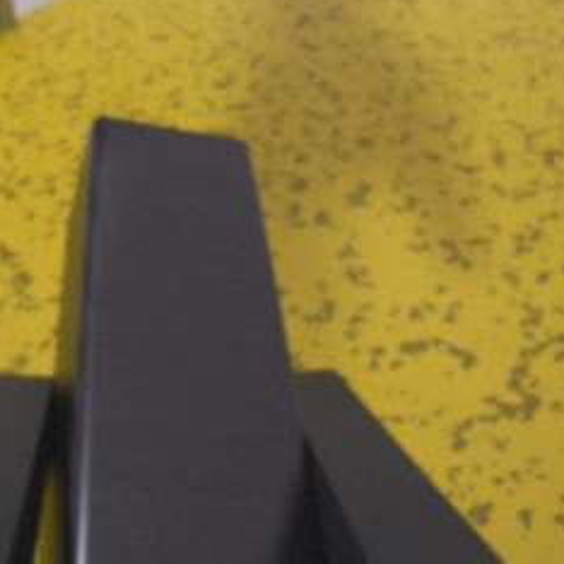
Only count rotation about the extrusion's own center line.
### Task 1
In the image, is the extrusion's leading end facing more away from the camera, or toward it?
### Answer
away

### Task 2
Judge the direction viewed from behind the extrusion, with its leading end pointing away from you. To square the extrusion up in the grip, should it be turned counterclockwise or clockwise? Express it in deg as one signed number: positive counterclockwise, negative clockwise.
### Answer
13

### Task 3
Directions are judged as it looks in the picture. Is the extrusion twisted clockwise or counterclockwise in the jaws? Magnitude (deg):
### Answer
clockwise, 13 degrees
